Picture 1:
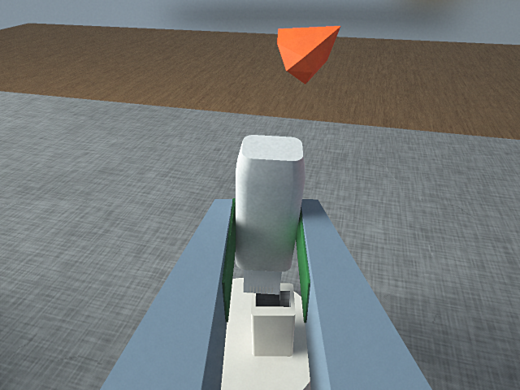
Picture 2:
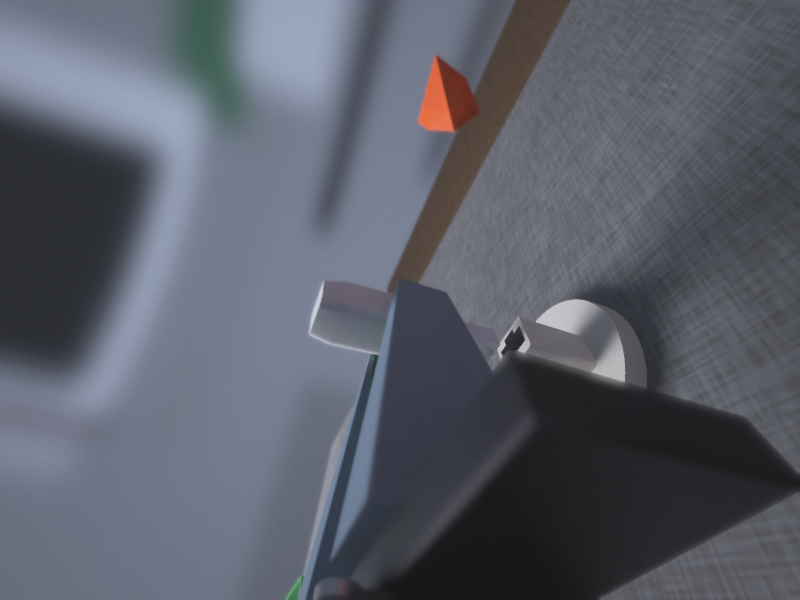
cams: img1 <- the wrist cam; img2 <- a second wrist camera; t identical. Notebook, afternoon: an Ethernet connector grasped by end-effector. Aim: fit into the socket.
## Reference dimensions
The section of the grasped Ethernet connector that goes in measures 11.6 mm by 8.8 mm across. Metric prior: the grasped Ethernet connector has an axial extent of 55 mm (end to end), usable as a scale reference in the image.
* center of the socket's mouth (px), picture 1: (273, 298)
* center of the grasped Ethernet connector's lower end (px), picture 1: (261, 285)
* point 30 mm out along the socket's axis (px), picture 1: (274, 230)
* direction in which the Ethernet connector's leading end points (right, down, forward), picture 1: [-0.04, 0.75, 0.66]
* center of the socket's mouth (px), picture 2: (512, 346)
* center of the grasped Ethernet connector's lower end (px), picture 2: (488, 349)
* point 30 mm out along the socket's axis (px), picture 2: (423, 320)
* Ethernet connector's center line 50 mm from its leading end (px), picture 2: (334, 312)
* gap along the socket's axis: 6.4 mm
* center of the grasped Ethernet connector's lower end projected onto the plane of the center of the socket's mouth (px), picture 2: (506, 355)
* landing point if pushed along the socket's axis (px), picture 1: (261, 298)
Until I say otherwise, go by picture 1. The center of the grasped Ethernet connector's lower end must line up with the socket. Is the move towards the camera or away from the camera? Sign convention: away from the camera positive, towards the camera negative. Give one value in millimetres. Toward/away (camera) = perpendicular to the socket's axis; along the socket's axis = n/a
-0.1
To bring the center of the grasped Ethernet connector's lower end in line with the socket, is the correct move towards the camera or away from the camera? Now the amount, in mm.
towards, 0.1 mm
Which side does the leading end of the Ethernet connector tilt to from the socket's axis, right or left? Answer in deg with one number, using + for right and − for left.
-3.2
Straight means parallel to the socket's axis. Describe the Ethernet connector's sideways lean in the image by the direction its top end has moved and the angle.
Right, 3.2°
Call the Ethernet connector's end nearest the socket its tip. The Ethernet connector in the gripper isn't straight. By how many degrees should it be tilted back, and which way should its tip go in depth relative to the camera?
7.2°, tip toward the camera
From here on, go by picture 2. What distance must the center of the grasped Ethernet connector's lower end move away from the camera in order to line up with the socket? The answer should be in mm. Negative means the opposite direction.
-2.4
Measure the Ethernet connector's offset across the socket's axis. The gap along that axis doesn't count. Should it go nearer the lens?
Yes
